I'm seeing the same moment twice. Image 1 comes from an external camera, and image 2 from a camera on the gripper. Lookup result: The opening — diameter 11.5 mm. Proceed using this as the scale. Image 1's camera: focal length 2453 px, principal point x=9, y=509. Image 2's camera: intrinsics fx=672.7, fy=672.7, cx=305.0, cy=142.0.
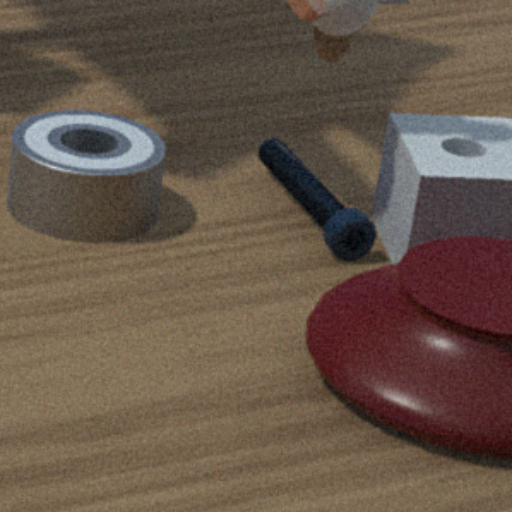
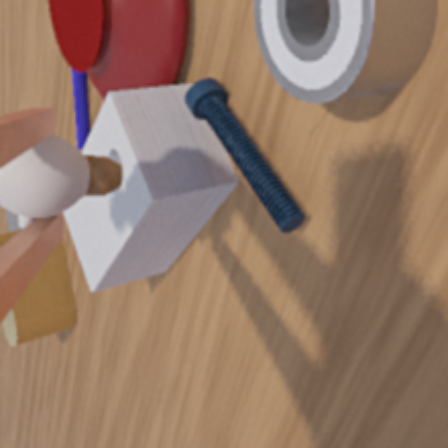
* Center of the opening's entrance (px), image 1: x=463, y=147
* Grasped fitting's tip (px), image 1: x=330, y=54
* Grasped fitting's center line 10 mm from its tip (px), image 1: x=336, y=20
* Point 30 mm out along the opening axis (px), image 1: x=486, y=34
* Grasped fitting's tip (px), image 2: x=118, y=176
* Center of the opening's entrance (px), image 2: x=115, y=167
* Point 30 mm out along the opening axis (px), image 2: x=14, y=185
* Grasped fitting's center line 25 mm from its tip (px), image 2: x=11, y=175
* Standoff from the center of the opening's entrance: 15 mm
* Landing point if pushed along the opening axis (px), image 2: x=172, y=166
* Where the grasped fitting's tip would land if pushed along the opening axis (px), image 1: x=321, y=110

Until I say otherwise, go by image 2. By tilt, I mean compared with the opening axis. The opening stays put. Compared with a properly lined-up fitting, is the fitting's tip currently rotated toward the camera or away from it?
The tip is rotated 3° toward the camera.

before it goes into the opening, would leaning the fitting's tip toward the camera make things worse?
yes

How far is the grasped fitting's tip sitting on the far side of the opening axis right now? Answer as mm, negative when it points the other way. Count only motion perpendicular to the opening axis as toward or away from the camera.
-38

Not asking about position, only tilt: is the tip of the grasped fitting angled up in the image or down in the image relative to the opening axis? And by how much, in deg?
Down, 11 deg
